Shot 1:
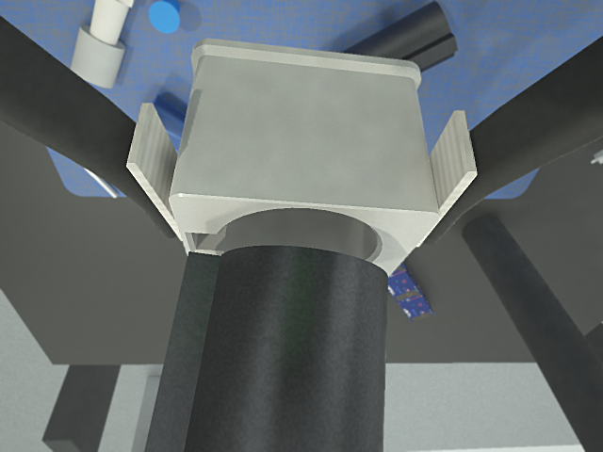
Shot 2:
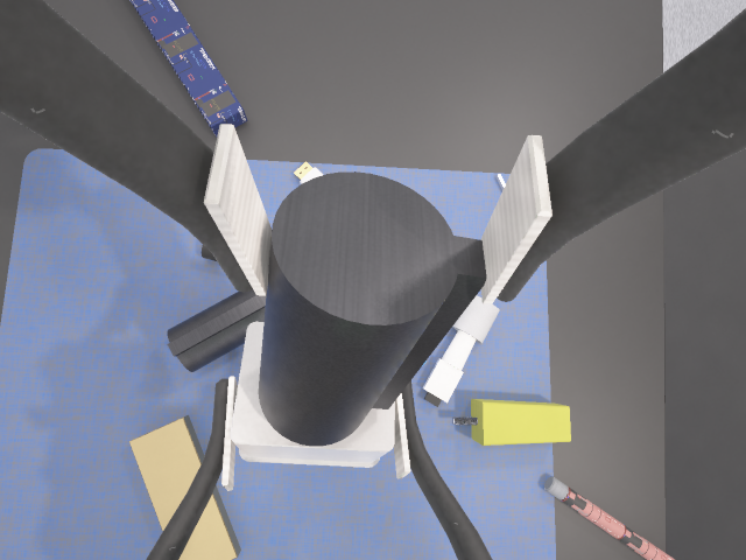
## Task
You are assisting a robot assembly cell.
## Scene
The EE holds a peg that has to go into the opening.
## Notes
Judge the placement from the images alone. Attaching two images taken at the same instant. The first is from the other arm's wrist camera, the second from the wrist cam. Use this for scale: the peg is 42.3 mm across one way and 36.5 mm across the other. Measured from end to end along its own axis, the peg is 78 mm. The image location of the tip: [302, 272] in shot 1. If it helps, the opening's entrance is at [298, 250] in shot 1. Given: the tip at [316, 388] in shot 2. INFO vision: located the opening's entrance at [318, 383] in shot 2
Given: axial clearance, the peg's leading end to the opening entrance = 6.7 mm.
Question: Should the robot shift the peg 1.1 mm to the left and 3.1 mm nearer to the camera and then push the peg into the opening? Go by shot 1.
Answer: No. That move goes the wrong way. Swing the peg's tail end 5° to the right and 7° nearer to the camera, pivoting on its tip. Move the peg 1.1 mm to the left and 3.1 mm further from the camera. Then slide it straight in.

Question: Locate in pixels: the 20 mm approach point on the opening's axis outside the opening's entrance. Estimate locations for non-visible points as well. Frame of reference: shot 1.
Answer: [296, 337]

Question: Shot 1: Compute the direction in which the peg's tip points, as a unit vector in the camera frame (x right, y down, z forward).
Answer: [0.11, -0.93, 0.35]

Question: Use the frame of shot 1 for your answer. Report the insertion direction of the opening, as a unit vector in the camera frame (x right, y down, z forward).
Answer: [0.01, -0.88, 0.47]

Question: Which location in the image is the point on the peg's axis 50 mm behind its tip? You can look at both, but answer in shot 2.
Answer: [343, 312]

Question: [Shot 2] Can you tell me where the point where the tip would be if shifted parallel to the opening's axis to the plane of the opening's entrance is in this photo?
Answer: [315, 393]

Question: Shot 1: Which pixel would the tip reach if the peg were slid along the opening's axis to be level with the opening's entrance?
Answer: [303, 245]

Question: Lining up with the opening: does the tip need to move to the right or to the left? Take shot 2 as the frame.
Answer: Right

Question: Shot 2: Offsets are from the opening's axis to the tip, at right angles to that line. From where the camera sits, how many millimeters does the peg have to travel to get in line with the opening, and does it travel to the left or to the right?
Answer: 0.9 mm, to the right
